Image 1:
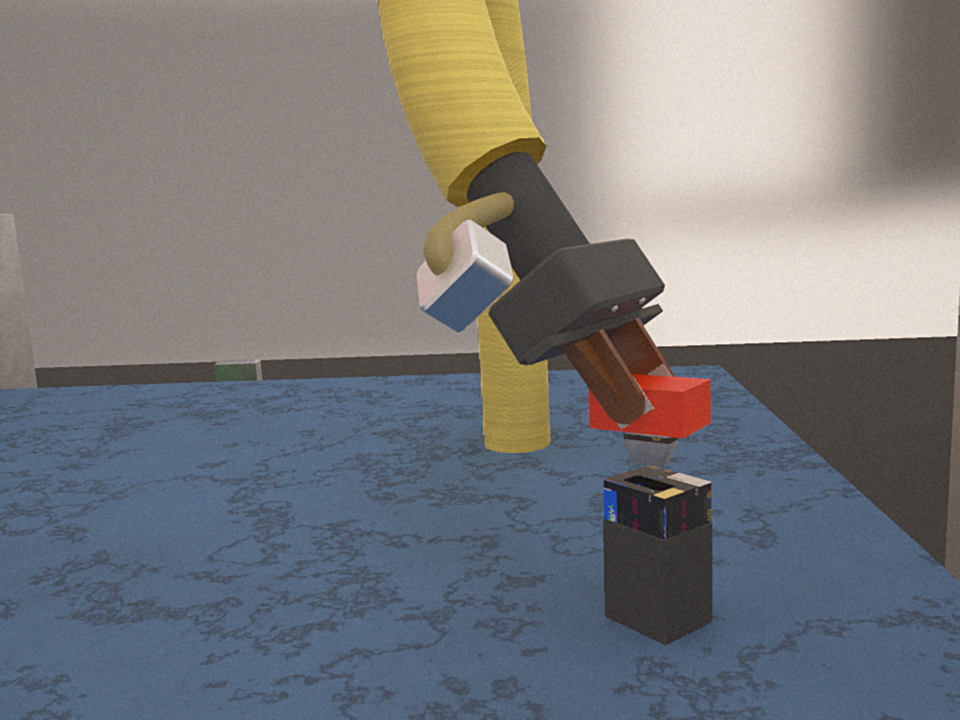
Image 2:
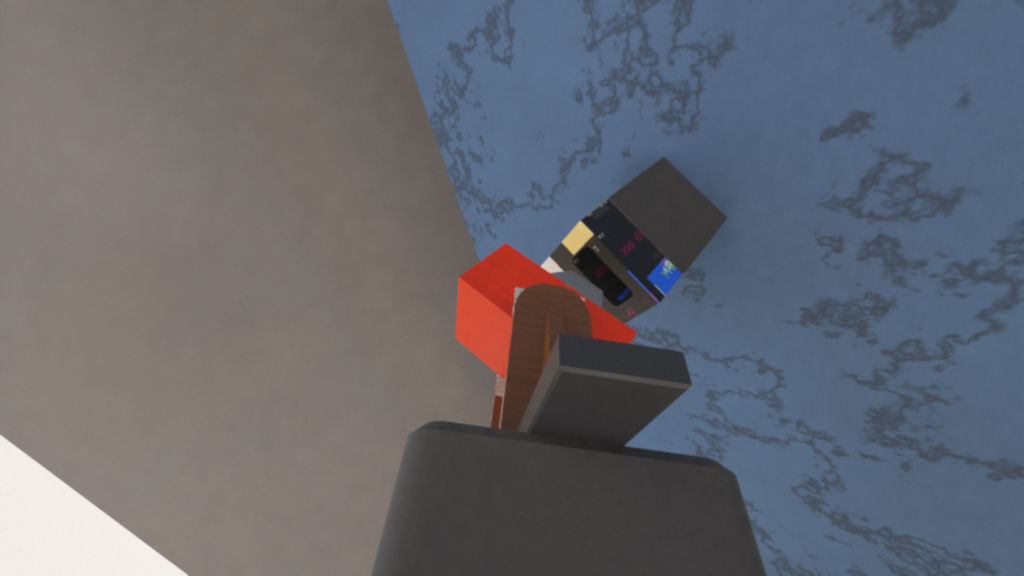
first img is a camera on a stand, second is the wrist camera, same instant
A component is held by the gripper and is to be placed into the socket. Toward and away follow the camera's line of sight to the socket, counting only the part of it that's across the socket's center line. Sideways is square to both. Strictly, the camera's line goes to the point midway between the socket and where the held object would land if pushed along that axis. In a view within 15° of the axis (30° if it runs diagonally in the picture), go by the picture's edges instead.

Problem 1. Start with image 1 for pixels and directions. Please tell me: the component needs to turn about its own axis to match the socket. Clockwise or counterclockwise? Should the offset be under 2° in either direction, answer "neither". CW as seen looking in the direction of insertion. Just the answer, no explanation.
Clockwise
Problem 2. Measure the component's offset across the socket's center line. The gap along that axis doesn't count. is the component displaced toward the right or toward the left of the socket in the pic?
toward the right
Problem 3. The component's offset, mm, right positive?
1 mm
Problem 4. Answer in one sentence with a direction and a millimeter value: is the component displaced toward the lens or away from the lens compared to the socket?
It is displaced 2 mm toward the lens.
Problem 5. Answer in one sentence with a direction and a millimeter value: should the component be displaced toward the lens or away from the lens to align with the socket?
It should be displaced 2 mm away from the lens.
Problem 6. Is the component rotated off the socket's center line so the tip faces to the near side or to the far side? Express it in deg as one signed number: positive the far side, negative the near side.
-1
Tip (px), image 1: (650, 463)
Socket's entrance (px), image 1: (648, 483)
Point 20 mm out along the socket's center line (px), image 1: (648, 447)
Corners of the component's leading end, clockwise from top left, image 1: (634, 463), (640, 460), (667, 463), (661, 467)
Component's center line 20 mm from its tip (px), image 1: (650, 427)
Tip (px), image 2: (583, 286)
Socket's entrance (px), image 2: (601, 277)
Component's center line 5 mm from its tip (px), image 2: (577, 293)
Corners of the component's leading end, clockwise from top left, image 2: (569, 269), (604, 291), (597, 303), (565, 281)
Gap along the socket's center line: 12 mm
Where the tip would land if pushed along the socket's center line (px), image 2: (598, 272)
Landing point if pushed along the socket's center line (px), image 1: (651, 484)
